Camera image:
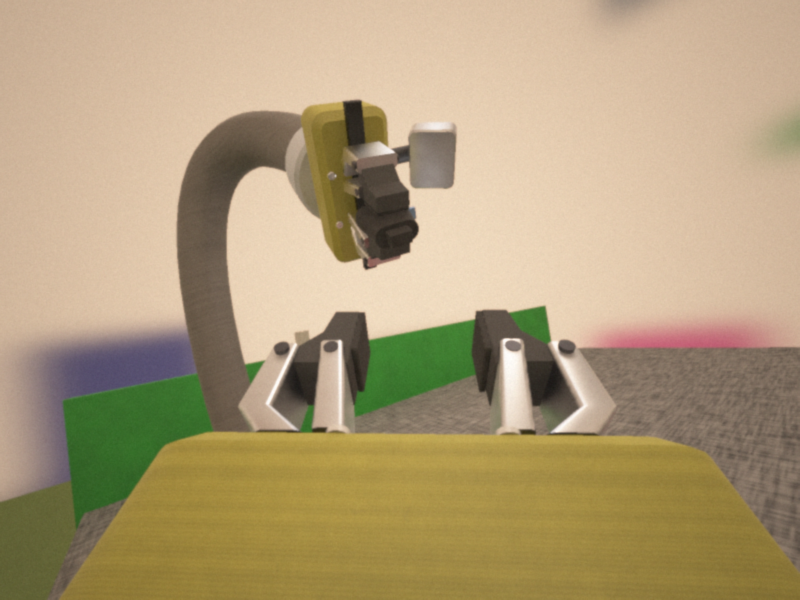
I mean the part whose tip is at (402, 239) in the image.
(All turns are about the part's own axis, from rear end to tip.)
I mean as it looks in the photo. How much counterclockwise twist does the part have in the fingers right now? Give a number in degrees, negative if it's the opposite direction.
6
